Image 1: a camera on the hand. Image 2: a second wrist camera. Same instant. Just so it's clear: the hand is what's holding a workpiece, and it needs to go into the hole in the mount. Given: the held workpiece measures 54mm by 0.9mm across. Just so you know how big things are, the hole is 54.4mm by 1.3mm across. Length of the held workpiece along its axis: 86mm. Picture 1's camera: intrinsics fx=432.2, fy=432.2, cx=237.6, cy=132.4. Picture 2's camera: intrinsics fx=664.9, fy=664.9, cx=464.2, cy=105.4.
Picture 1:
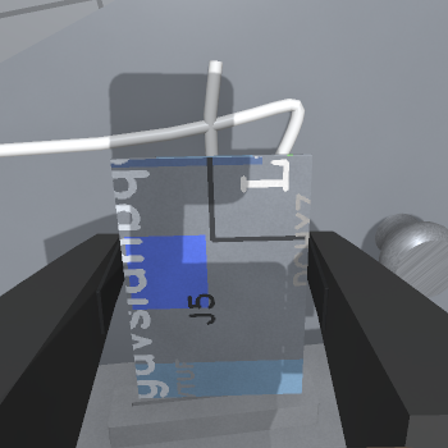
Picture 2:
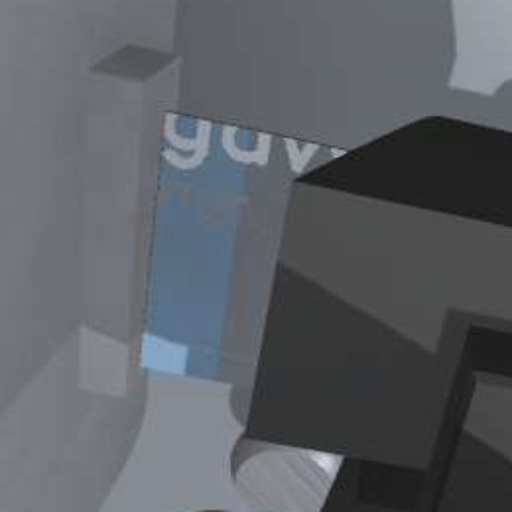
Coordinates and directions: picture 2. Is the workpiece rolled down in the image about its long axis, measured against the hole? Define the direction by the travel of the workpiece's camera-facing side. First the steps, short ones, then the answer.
Across its tip, its midline runs from (140, 359) to (165, 118)
Matched to the hole, that would run from (146, 350) to (159, 123)
So it's rolled about 5° up in the image
Answer: no

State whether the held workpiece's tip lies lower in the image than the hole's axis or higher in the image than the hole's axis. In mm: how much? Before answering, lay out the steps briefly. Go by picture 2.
Tip at (152, 245), hole at (151, 235)
Gap along the axis ≈ 0.4 mm
Pushed straight in, it lands at (150, 245)
Its miss has a component of 9.9 px down in the image
Scale that way ≈ 5.65 px/mm
Offset = 9.9 / 5.65 = 1.8 mm
Answer: 1.8 mm lower
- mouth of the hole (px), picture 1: (215, 395)
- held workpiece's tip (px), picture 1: (220, 395)
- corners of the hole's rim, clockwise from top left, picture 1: (135, 402), (291, 385), (292, 388), (134, 405)
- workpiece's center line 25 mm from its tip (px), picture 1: (218, 335)
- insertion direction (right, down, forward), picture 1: [0.01, 0.95, 0.31]
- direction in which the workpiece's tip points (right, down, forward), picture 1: [0.01, 0.94, 0.33]
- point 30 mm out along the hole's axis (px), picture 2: (312, 268)
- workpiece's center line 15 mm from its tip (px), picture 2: (232, 262)
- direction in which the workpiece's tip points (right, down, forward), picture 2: [-0.97, -0.22, -0.06]
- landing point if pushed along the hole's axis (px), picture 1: (220, 395)
